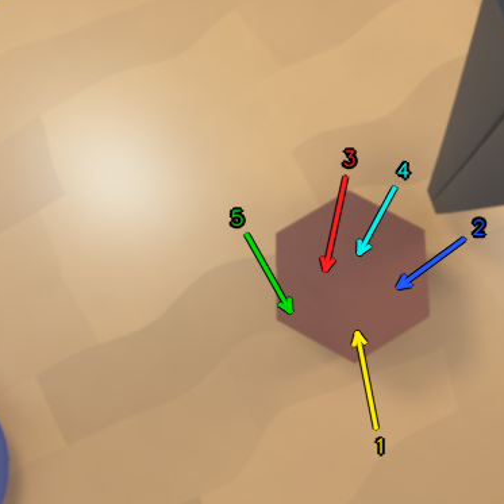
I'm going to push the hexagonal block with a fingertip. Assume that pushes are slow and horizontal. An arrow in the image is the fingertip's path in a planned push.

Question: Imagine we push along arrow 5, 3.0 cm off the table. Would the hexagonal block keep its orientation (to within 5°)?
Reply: No.
